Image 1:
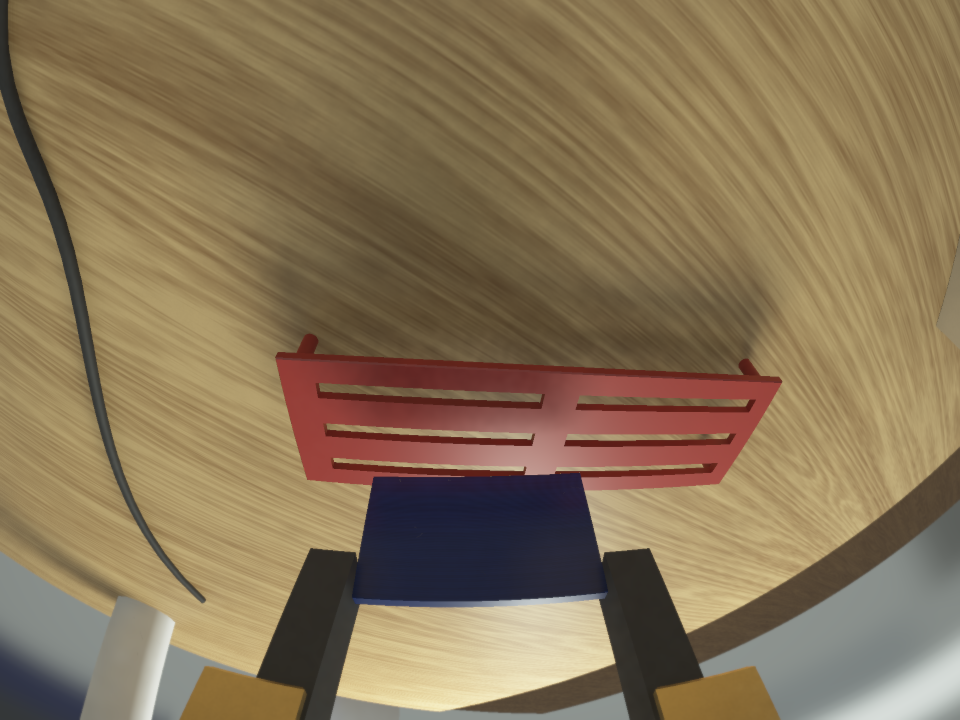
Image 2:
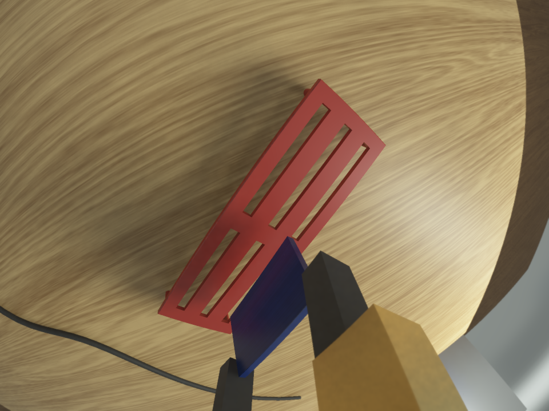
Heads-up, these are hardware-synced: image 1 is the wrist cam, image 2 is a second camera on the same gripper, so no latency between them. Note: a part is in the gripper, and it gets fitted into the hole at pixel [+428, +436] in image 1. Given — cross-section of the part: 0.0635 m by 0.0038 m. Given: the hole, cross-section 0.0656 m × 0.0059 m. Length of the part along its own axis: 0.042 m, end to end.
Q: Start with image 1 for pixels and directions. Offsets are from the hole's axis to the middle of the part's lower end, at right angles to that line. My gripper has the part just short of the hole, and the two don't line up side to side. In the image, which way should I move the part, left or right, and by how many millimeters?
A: Left, 15.0 mm
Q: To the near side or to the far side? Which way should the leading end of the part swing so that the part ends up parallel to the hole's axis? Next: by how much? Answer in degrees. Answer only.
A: near side, 4 degrees
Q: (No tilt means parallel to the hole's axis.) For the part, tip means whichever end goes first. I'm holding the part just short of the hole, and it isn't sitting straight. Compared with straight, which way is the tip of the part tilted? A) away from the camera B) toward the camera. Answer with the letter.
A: A
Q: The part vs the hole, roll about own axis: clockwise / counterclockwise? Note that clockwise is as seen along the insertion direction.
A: counterclockwise
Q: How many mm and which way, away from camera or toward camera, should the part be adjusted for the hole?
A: 8.7 mm toward the camera.
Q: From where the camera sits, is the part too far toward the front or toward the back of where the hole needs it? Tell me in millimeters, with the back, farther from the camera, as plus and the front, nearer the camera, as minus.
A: +8.7 mm
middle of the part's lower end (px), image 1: [477, 480]
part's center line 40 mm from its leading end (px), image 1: [480, 596]
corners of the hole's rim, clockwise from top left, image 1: [322, 423], [535, 433], [532, 446], [325, 436]
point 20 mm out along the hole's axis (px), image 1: [425, 488]
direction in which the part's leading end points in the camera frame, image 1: [-0.02, -0.54, 0.84]
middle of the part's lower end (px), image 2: [258, 281]
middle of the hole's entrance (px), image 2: [228, 283]
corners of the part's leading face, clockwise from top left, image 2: [287, 235], [293, 238], [235, 318], [230, 316]
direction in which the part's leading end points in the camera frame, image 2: [-0.22, -0.42, 0.88]
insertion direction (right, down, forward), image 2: [-0.29, -0.44, 0.85]
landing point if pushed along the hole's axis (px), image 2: [254, 270]
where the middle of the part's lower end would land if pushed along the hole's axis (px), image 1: [476, 455]
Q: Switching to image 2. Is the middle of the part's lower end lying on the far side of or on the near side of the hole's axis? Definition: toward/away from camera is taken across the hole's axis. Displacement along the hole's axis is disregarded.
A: near side
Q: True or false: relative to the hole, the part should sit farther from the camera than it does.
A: True
